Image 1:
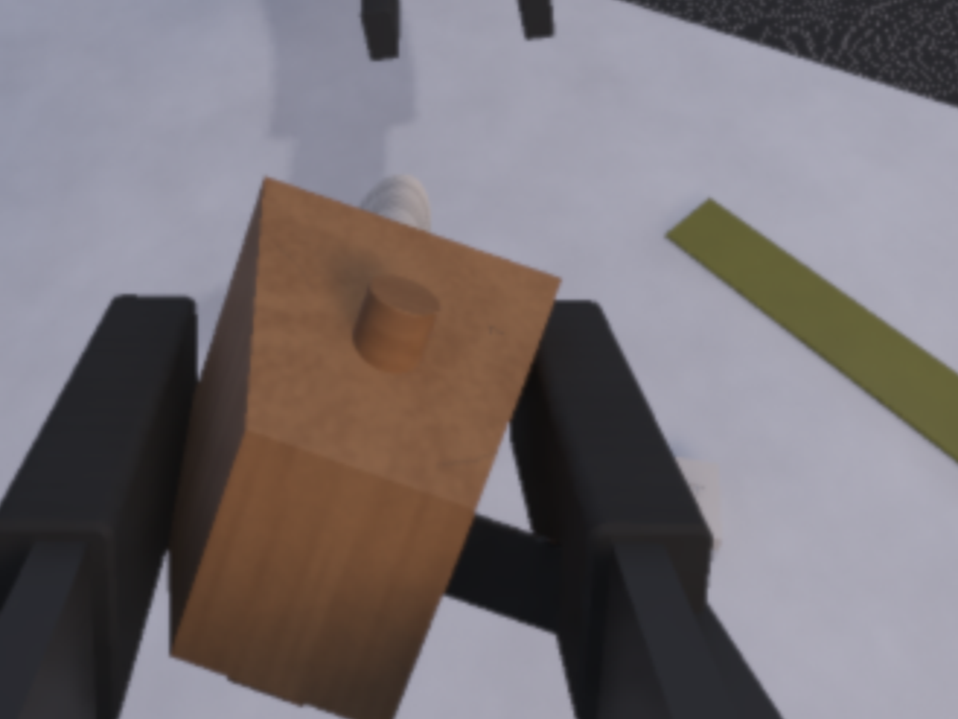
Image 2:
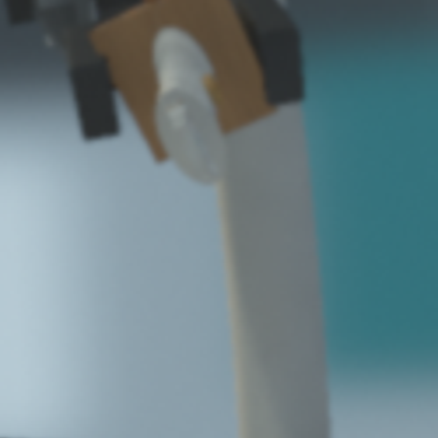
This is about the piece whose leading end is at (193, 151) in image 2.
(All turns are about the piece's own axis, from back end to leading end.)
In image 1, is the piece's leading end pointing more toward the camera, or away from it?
away

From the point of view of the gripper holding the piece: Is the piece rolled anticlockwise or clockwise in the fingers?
clockwise
